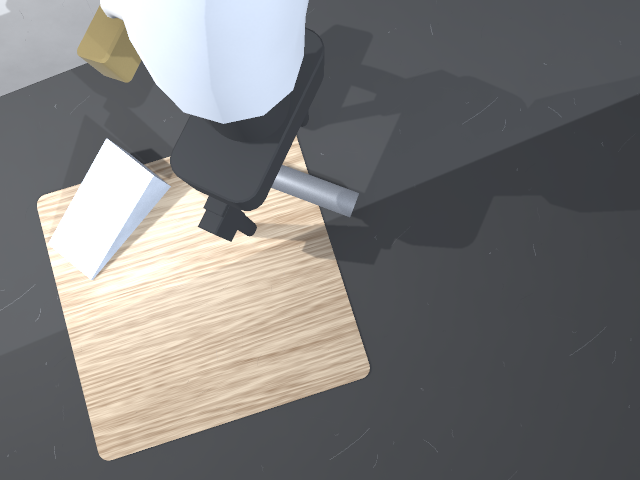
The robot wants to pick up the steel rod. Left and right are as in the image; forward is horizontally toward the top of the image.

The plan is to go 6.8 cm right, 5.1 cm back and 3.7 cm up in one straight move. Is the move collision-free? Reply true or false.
true
